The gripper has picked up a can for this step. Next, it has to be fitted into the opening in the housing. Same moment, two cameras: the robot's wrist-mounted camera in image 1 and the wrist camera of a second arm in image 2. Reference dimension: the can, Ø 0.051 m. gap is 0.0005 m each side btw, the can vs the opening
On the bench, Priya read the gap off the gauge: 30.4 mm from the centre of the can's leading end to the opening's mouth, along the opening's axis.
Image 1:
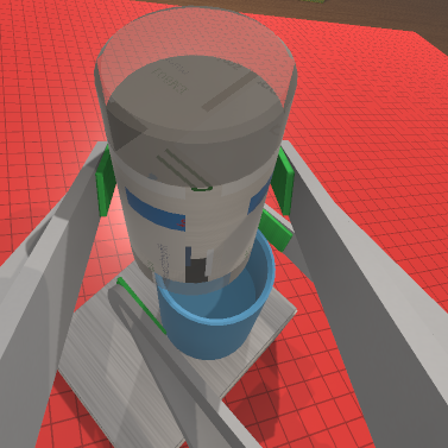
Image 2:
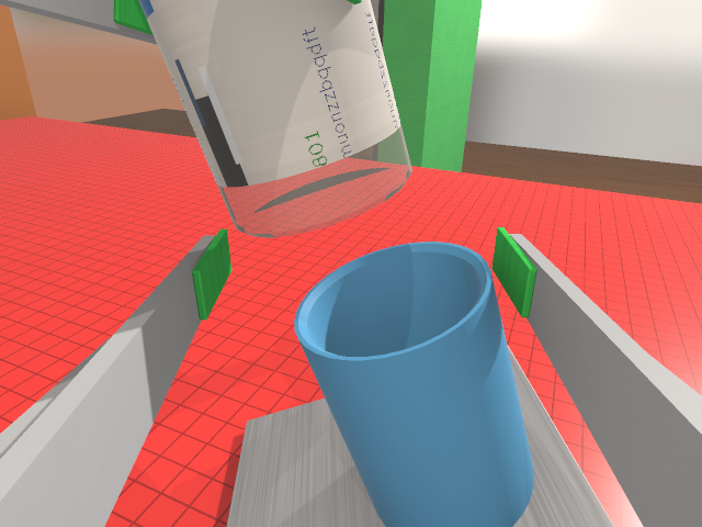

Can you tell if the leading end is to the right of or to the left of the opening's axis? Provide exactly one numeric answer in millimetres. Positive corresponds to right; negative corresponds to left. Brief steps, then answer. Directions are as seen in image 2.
Leading end at (324, 199), opening at (388, 291)
Gap along the axis ≈ 30.4 mm
Pushed straight in, it lands at (357, 288)
Its miss has a component of 28.9 px left
Scale that way ≈ 3.35 px/mm
Offset = 28.9 / 3.35 = 8.6 mm
So: -8.6
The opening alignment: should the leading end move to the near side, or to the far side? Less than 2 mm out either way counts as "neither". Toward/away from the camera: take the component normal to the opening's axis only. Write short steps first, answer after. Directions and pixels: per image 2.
Image 2: leading end at (324, 199), opening at (388, 291)
Image 1: leading end at (191, 238), opening at (214, 262)
Let g be the gap along the axis, d the offset away from image 2's camera, and s the offset to the right in image 2
s ≈ -8.6 mm
In image 2 it looks 30.1 mm out along the axis: 0.86 g + 0.5 d + 0.02 s = 30.1
In image 1 it looks -11.3 mm across the axis (right is positive): -0.86 d + 0.51 s = -11.3
Solving: g = 30.5 mm, d = 8.0 mm
So: Near side
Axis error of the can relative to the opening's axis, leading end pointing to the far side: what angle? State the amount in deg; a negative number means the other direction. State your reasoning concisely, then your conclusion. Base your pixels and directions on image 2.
If it were straight, the can would be seen about 73° from end-on
It's seen about 74° from end-on
Its back end leans 74 - 73 = 1° to the far side, so its leading end points to the near side
So: -1
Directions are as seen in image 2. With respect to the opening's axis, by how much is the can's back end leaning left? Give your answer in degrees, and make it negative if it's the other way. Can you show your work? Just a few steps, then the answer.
Leading end at (324, 199)
30 mm back along its center line: (288, 90)
If it were straight, that would be at (285, 91)
The difference has a component of 3.1 px right
At about 3.95 px/mm, that's 3.1 / 3.95 = 0.8 mm
Its back end leans asin(0.8 / 30) = 2° that way, so its leading end points left
So: -2
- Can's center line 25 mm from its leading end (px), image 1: (192, 207)
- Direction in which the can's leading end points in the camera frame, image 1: [0.00, 0.60, 0.80]
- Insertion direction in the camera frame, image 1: [-0.01, 0.57, 0.82]
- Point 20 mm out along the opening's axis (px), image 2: (368, 231)
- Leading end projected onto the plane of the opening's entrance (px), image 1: (190, 265)
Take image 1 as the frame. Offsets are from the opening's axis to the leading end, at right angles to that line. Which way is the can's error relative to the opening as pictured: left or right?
Left
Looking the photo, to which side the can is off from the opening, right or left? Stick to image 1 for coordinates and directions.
Left
